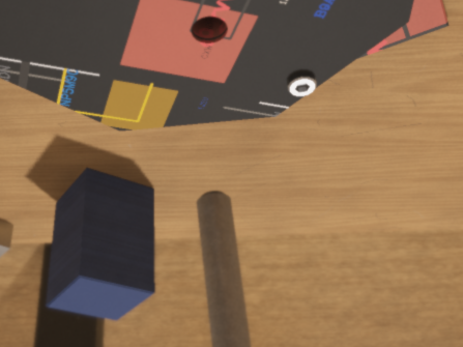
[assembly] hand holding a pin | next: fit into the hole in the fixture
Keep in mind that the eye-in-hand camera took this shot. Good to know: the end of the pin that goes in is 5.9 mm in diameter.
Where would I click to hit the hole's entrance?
[209, 30]
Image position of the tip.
[212, 195]
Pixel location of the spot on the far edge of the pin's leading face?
[213, 200]
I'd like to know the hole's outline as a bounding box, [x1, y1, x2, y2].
[191, 16, 227, 43]
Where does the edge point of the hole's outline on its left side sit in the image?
[191, 31]
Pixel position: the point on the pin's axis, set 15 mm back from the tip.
[223, 280]
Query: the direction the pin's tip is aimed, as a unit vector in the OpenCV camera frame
[-0.09, -0.86, 0.50]
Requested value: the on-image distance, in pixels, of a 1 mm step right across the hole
4.9
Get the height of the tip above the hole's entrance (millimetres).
38
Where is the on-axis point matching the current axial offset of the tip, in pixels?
[222, 186]
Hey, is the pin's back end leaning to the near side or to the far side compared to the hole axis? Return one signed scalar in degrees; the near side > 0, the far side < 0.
-7.1
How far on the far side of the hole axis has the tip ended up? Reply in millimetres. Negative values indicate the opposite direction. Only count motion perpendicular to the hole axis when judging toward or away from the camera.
3
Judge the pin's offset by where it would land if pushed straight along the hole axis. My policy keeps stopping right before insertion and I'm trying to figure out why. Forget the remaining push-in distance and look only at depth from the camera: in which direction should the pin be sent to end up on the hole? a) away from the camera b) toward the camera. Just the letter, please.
b
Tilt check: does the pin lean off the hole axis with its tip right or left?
Left
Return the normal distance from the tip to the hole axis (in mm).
3
